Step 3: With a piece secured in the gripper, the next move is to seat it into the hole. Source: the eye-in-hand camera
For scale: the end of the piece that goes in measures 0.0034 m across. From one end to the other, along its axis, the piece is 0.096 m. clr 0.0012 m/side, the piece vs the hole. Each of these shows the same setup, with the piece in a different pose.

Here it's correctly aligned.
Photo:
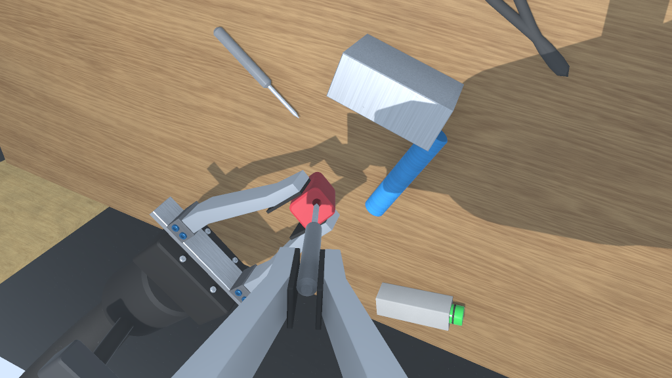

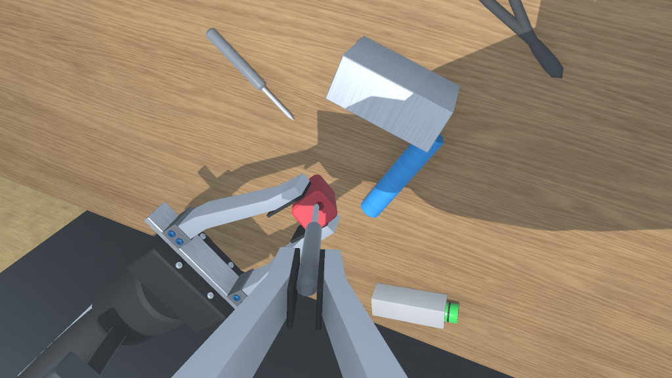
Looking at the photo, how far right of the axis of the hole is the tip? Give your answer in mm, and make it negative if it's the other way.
-1.6

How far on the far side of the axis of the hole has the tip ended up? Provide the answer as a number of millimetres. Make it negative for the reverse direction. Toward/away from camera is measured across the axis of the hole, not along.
-1.5

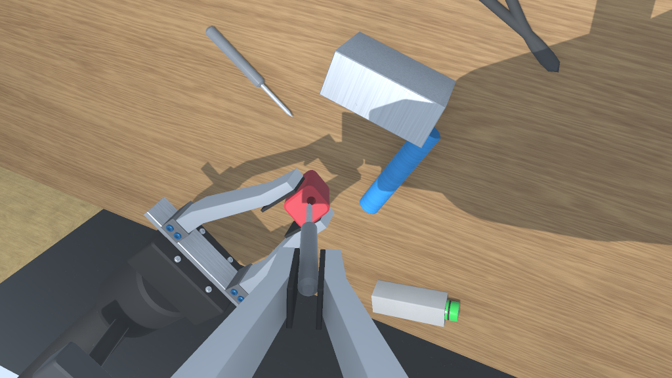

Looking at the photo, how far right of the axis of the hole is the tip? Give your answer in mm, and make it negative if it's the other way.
-0.9

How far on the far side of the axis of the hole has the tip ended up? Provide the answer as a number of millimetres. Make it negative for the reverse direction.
+1.0

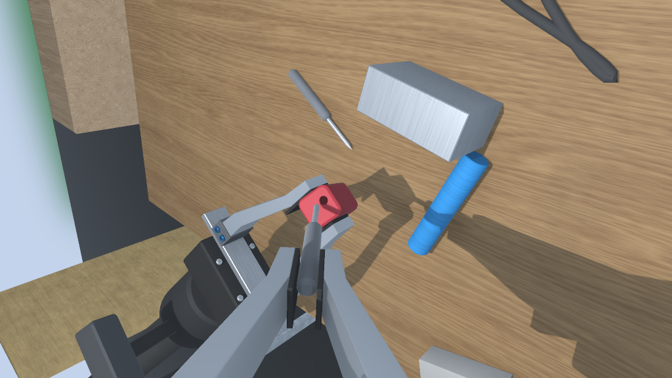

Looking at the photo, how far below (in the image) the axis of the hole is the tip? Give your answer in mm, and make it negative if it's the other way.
+1.3

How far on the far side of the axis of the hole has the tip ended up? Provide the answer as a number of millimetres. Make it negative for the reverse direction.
+3.7

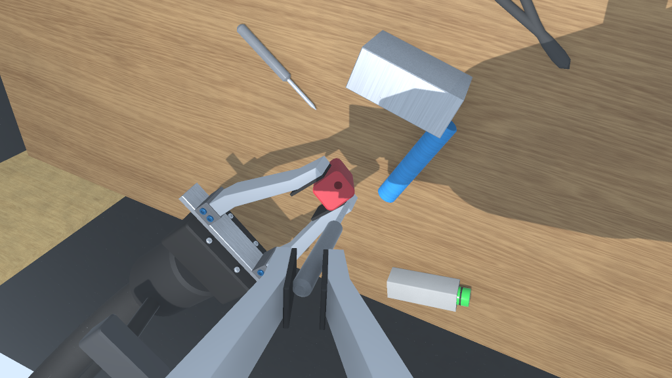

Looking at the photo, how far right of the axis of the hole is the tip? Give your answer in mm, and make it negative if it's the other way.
+6.7

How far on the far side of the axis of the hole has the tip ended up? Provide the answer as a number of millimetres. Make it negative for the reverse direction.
+1.0

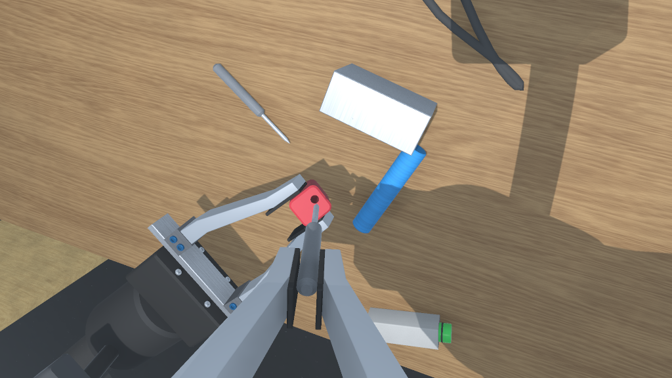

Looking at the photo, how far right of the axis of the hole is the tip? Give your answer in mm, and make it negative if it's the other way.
+0.5

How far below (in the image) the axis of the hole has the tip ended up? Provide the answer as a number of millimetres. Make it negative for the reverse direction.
-1.0

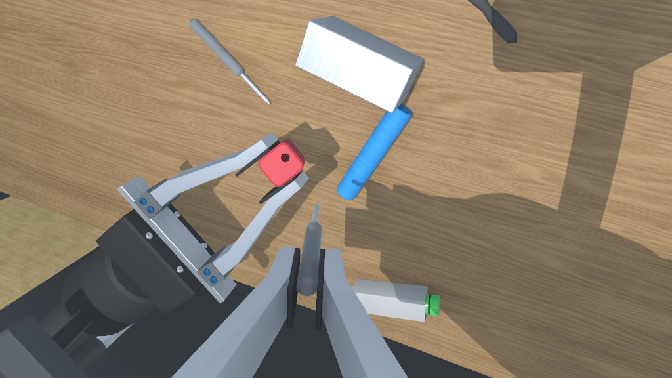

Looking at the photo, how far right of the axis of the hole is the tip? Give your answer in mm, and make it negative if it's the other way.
+19.6

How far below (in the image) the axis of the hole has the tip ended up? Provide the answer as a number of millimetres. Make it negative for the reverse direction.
+27.5

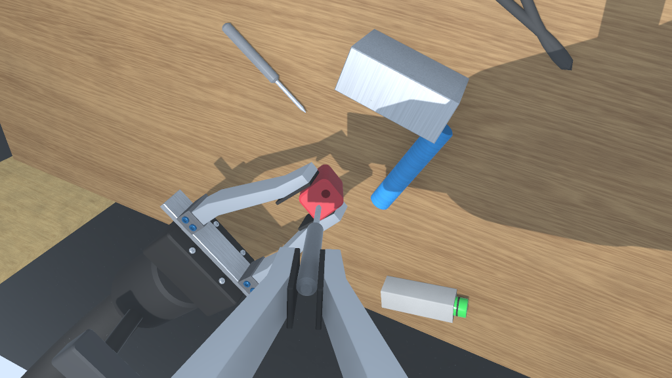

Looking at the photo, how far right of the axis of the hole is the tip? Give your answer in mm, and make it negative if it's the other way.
-3.6

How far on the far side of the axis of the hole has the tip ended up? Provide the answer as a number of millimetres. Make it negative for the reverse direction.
+4.5
